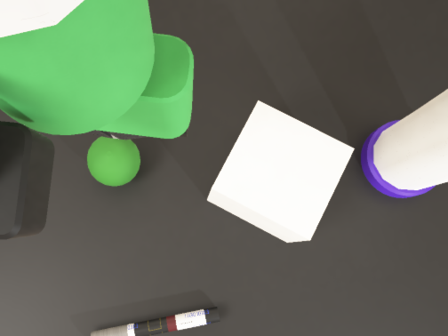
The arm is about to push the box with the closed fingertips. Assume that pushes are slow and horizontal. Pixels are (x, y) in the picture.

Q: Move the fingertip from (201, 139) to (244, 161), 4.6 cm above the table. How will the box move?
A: It slides along with almost no turn.
